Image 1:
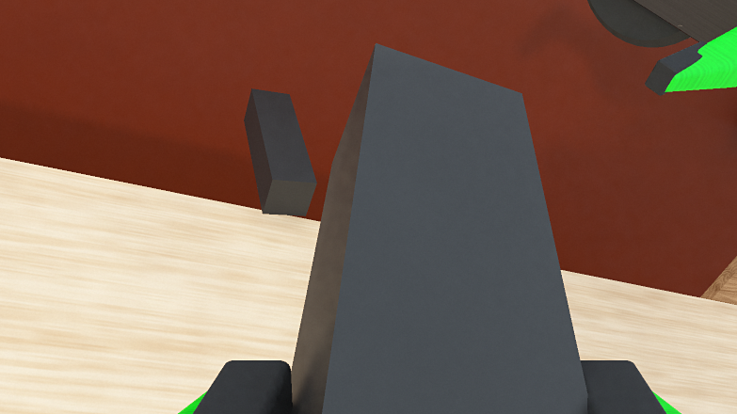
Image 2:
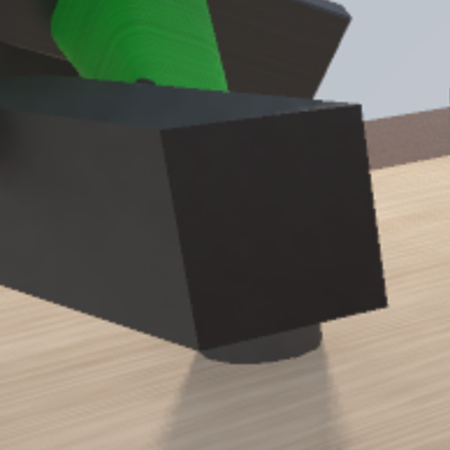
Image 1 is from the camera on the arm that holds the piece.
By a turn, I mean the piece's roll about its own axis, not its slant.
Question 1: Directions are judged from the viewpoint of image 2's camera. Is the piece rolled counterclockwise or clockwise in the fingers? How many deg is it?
counterclockwise, 21°
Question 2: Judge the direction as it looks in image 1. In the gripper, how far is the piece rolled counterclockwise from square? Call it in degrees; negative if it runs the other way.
-21
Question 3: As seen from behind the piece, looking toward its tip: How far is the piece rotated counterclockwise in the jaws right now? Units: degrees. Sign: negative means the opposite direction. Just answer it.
-21
